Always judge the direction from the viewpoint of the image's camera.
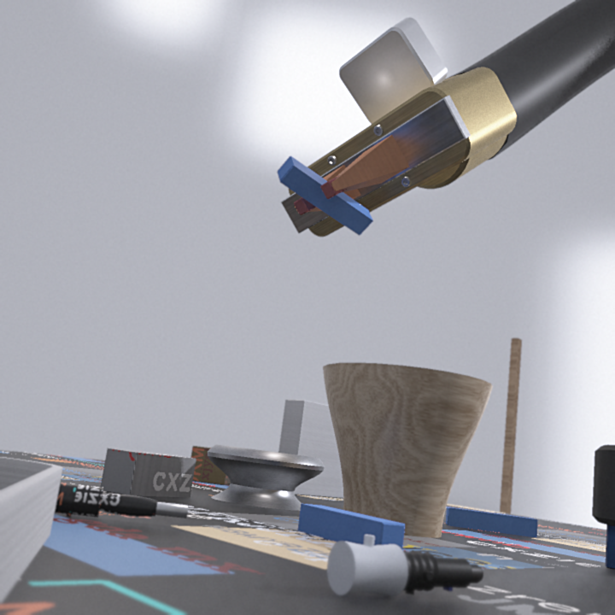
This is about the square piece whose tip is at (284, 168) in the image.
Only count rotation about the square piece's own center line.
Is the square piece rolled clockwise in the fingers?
No
